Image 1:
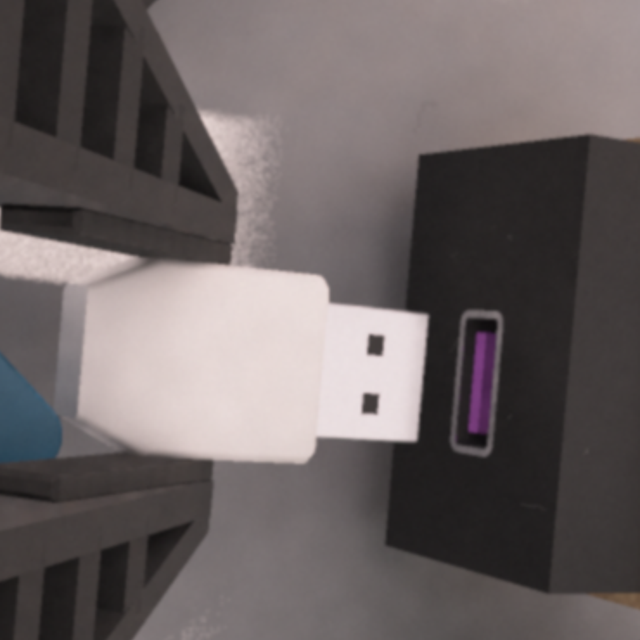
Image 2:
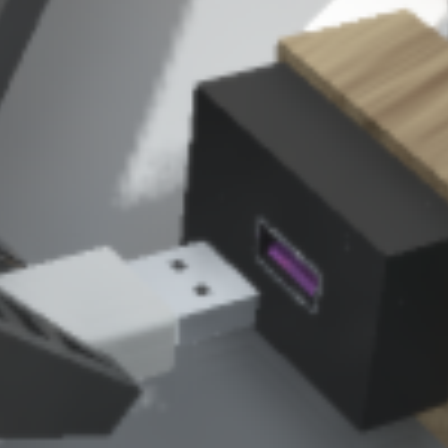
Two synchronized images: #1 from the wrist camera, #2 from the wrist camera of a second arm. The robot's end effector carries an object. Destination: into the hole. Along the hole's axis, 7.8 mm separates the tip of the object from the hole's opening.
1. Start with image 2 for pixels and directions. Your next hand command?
It's lined up and straight, so guide it straight in.

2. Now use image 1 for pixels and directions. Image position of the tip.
(409, 376)

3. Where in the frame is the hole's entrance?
(476, 382)

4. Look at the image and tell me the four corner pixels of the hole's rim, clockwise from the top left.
(466, 316), (499, 318), (487, 450), (454, 444)

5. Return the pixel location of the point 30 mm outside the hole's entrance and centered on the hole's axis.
(199, 363)

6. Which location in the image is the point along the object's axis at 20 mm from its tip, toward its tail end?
(221, 362)

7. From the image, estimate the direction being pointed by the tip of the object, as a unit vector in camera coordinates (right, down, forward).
[0.89, 0.07, 0.45]

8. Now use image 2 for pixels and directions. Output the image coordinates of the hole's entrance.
(287, 265)

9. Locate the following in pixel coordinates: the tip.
(230, 281)

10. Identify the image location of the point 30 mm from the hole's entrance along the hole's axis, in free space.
(63, 330)

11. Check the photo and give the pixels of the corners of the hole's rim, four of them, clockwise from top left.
(260, 221), (318, 275), (314, 310), (256, 255)

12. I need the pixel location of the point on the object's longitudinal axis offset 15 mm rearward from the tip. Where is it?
(118, 313)

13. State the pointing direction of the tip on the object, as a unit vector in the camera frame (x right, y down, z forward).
[0.84, -0.26, 0.48]

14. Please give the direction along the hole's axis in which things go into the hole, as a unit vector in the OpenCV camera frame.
[0.84, -0.26, 0.48]

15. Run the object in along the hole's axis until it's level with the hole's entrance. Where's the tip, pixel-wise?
(286, 265)

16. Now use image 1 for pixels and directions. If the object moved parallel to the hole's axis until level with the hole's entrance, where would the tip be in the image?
(476, 381)

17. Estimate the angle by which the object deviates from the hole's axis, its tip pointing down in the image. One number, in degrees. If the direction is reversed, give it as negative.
0
